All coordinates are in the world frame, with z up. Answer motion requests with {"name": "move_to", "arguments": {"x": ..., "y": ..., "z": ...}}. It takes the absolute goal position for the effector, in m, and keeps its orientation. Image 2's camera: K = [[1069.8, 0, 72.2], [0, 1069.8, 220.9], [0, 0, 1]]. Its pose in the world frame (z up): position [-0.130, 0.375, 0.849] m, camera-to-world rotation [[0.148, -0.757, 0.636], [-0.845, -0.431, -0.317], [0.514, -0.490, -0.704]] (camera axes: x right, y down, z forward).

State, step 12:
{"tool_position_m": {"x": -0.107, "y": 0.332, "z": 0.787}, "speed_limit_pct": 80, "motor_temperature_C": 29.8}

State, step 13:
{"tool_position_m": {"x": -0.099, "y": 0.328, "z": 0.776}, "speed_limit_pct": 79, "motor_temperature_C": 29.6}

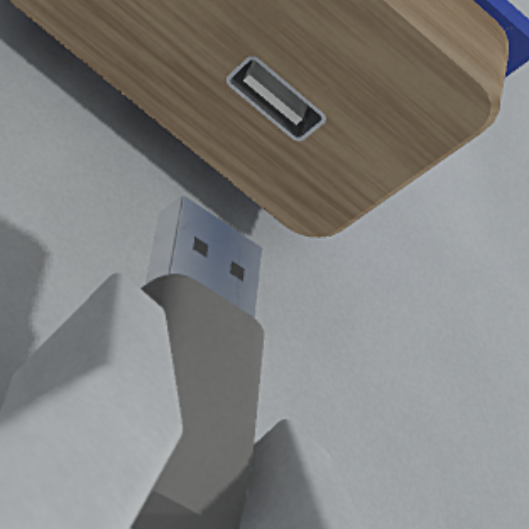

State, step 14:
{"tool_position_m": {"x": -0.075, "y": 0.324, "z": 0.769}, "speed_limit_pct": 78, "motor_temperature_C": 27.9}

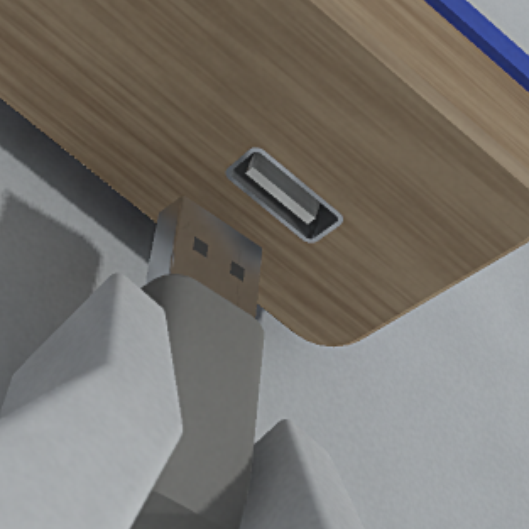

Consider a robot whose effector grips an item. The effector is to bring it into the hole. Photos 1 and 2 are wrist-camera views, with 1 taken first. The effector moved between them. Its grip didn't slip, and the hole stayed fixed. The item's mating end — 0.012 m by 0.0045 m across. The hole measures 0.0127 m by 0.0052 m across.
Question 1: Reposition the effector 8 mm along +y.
{"name": "move_to", "arguments": {"x": -0.075, "y": 0.332, "z": 0.769}}

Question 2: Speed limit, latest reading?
78%
